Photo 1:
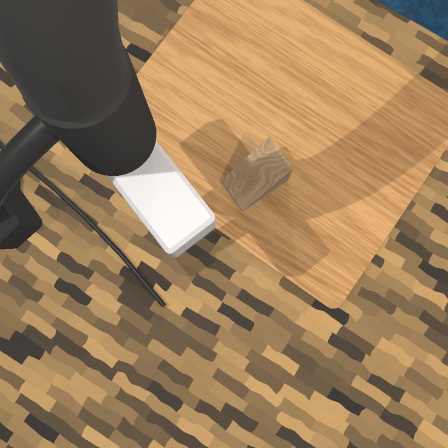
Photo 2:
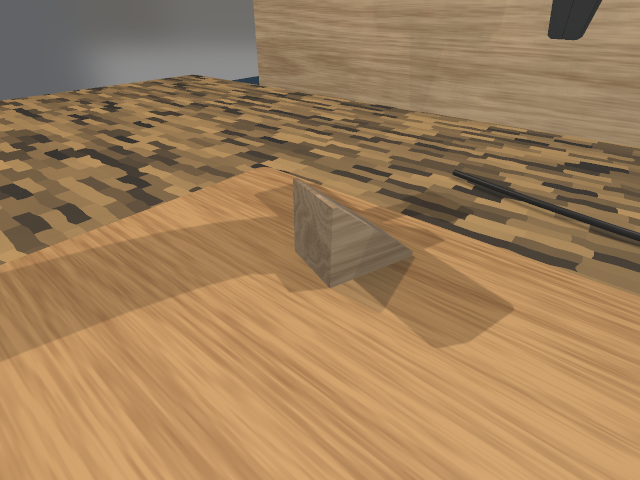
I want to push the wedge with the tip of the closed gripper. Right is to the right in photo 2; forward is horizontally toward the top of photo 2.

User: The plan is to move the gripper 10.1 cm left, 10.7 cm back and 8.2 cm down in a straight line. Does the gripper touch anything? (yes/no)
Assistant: no
